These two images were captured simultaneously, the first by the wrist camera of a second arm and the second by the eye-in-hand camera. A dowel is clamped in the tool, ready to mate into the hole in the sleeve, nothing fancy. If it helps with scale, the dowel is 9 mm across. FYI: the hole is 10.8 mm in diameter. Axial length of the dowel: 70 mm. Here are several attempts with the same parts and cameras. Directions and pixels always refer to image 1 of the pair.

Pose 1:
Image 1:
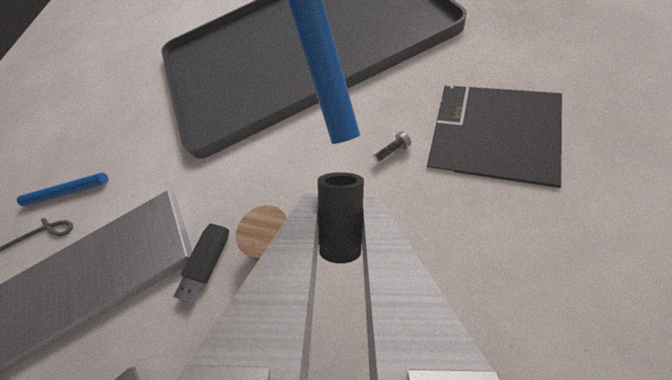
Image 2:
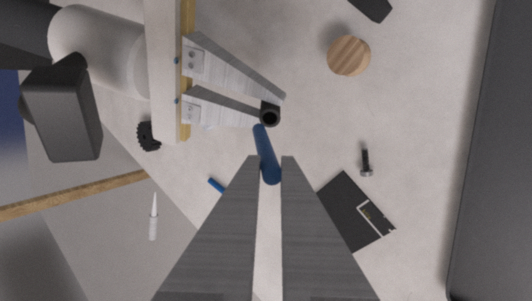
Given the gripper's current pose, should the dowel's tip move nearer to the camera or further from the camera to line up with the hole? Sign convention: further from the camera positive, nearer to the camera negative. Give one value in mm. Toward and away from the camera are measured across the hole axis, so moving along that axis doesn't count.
+7.2
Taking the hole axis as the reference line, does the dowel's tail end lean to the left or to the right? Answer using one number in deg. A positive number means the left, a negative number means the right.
+17
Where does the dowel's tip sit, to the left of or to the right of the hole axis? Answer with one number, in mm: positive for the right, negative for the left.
+1.5
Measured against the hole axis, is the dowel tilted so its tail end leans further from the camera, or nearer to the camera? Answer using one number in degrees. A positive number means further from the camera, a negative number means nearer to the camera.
+5

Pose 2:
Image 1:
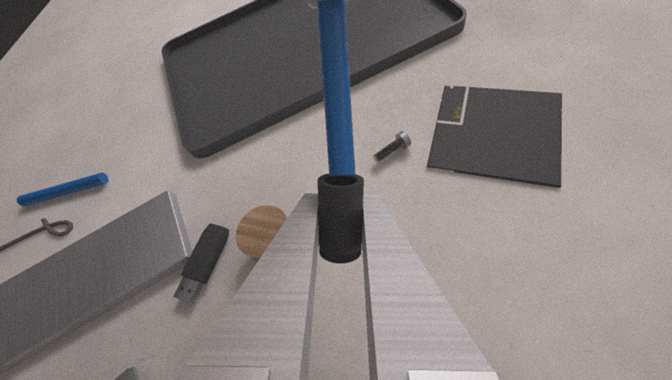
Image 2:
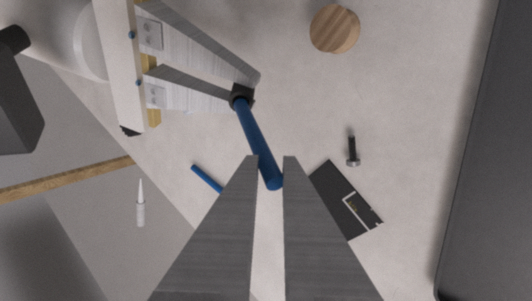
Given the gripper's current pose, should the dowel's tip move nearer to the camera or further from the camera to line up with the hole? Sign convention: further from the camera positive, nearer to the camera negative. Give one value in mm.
-0.1
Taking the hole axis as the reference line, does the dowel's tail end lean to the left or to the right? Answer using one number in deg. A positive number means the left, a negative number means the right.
+4
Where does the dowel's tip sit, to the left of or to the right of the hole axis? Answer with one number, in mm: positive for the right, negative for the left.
+0.5
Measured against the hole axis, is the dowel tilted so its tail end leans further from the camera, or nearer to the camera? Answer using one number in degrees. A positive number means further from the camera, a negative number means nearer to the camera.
+19
